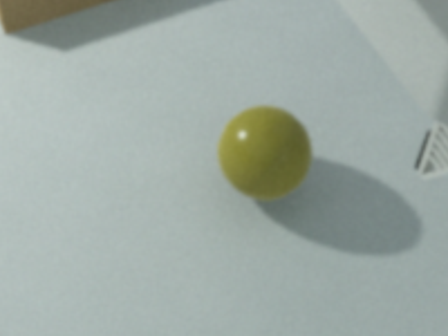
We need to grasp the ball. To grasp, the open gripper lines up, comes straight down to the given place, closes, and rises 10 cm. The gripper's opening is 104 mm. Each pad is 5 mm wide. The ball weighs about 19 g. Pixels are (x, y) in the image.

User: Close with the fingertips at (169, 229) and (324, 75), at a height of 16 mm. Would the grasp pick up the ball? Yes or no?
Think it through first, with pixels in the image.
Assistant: Way in: clear.
The fingers overlap it by 23 mm from their tips.
Width at the pads: 37 mm
Once gripped, the pads press on it about 20° from head-on.
Weight: about 19 g
Center of mass: (264, 152), 7 mm horizontally from the middle of where it's gripped
The pads can hold that.
Answer: Yes
